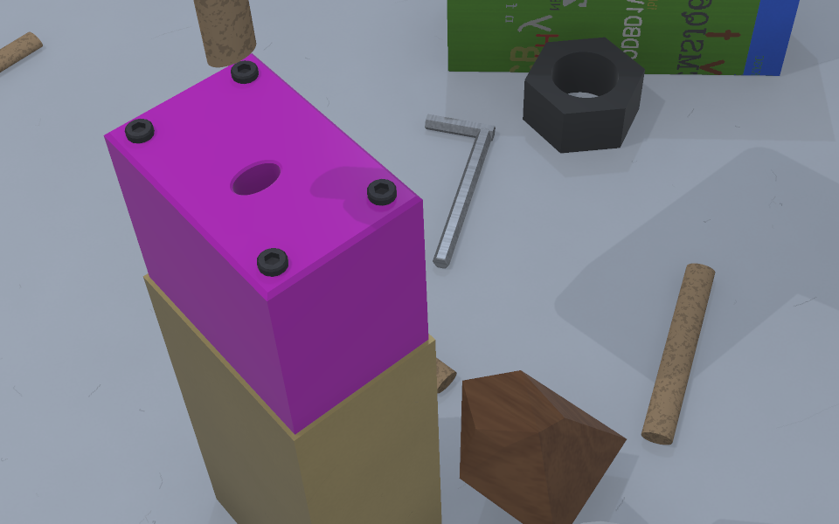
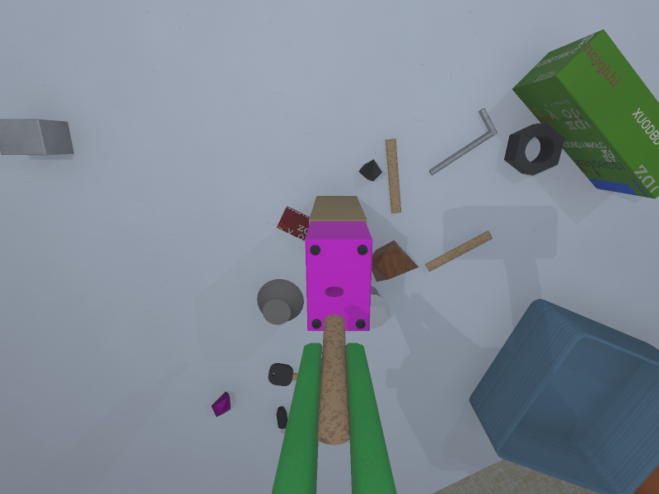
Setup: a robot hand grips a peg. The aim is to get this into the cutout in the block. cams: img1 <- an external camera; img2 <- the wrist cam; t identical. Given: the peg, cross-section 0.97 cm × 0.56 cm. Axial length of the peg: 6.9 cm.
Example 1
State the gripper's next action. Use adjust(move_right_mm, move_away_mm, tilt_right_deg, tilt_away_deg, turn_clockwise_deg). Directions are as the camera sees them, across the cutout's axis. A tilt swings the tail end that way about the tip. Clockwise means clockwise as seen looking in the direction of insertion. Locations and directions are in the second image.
adjust(0.0, 0.0, 0, 0, 0)
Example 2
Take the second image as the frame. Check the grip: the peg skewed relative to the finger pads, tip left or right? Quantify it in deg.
0 deg
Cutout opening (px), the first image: [256, 177]
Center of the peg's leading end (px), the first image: [231, 52]
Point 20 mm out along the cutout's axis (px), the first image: [241, 102]
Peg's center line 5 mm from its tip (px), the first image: [227, 30]
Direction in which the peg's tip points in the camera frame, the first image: [0.03, 0.62, 0.78]
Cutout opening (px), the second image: [334, 292]
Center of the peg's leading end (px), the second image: [334, 319]
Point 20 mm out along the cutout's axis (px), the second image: [334, 308]
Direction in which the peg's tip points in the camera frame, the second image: [0.02, -0.29, 0.96]
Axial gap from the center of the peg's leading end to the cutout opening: 31.9 mm
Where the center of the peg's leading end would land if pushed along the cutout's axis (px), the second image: [334, 292]
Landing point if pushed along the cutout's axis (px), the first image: [256, 177]
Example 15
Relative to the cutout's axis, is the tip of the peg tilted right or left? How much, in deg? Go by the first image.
0 deg
